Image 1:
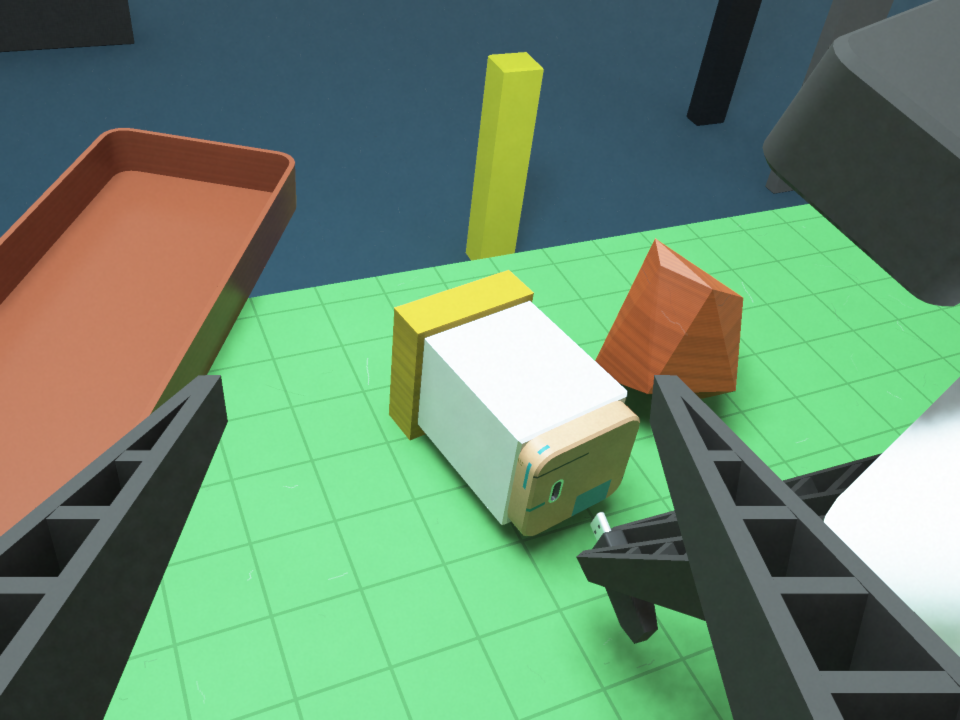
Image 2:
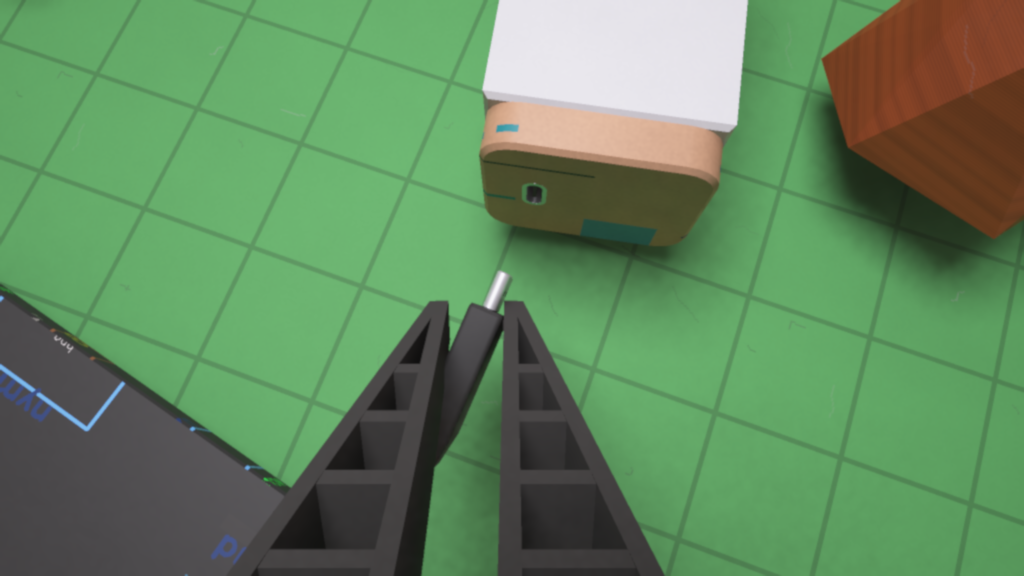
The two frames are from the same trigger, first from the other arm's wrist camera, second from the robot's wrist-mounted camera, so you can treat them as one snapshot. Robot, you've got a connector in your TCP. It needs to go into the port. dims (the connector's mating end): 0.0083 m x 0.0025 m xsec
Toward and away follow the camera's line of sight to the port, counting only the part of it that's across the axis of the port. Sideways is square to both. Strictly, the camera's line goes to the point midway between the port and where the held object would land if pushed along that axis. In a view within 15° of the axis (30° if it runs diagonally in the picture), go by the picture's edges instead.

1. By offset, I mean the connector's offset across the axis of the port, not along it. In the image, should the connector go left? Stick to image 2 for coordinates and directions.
No
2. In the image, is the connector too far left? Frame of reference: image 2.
Yes
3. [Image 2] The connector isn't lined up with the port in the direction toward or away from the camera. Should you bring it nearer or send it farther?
Farther
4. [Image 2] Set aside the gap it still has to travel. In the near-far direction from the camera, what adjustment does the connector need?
Move it farther from the camera.
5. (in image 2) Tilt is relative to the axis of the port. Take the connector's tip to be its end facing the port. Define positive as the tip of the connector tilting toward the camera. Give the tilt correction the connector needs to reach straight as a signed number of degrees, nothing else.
-13
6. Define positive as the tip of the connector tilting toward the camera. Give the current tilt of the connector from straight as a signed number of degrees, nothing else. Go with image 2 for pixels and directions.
13
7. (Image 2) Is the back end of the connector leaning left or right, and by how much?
Left, 14°
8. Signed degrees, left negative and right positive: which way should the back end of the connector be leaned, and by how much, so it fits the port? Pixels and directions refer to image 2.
+14°
